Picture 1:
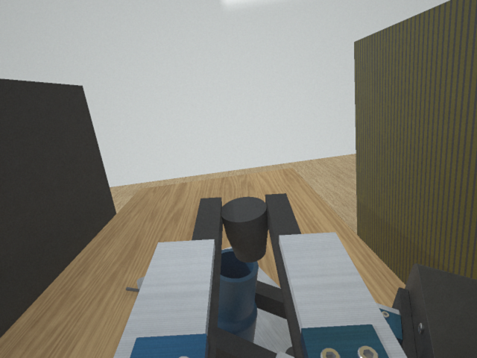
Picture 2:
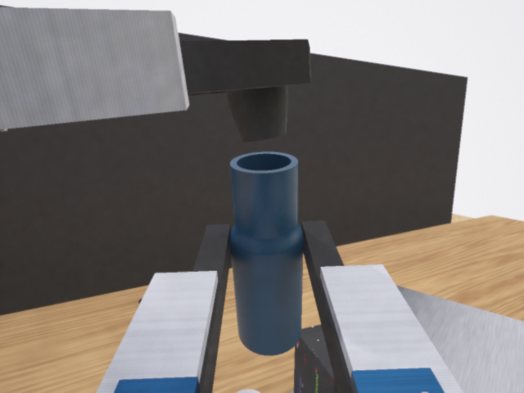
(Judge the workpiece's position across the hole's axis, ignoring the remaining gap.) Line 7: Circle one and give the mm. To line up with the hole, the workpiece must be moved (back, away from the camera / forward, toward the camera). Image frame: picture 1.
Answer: Back, away from the camera, 2.8 mm
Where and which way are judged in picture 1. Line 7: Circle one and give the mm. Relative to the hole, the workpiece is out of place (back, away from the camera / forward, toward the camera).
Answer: Forward, toward the camera, 2.8 mm
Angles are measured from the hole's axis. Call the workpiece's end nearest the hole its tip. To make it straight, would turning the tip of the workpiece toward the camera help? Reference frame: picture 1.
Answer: Yes
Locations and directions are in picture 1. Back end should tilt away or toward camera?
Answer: away
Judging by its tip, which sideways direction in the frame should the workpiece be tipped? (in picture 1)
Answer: Left
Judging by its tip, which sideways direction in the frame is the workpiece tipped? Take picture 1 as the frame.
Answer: Right
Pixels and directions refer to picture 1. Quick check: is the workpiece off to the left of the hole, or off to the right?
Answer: It's off to the right.
